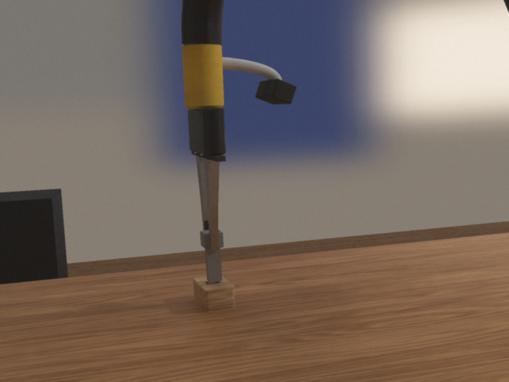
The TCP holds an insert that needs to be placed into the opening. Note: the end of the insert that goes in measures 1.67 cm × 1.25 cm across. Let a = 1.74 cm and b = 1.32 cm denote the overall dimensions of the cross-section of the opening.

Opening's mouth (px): (212, 282)
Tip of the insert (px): (214, 280)
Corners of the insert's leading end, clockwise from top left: (206, 279), (219, 278), (222, 280), (209, 282)
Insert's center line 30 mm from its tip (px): (212, 256)
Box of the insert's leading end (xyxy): [206, 278, 222, 282]
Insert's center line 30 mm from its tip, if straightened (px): (213, 256)
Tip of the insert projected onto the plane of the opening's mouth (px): (214, 283)
